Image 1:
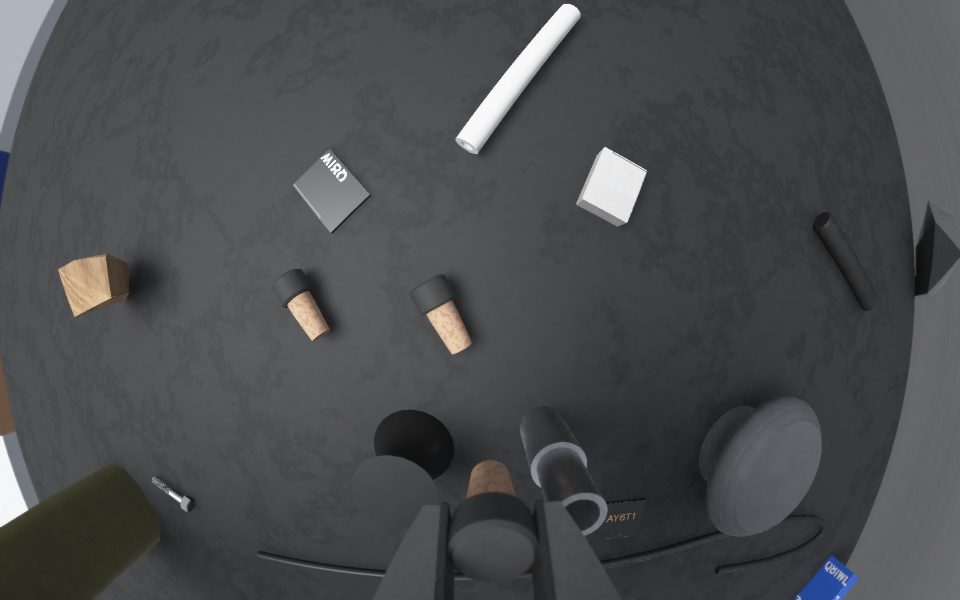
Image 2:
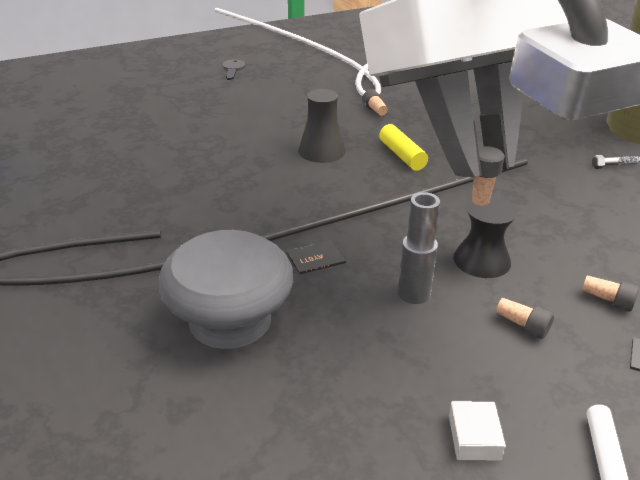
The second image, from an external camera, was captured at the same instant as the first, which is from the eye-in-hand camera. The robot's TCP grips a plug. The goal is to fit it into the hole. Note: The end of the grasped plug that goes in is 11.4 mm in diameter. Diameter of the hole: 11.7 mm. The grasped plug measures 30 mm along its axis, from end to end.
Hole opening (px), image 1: (579, 516)
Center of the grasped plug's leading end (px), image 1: (490, 476)
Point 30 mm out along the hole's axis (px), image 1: (611, 591)
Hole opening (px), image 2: (425, 200)
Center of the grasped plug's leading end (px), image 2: (480, 200)
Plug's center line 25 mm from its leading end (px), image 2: (487, 160)
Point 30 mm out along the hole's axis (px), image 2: (431, 152)
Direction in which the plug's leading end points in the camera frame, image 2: [-0.01, 0.80, 0.59]
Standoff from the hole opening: 3 mm
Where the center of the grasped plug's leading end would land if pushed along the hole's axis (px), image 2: (479, 205)
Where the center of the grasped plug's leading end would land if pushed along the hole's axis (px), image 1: (489, 470)
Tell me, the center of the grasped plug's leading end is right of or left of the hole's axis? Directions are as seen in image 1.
Left
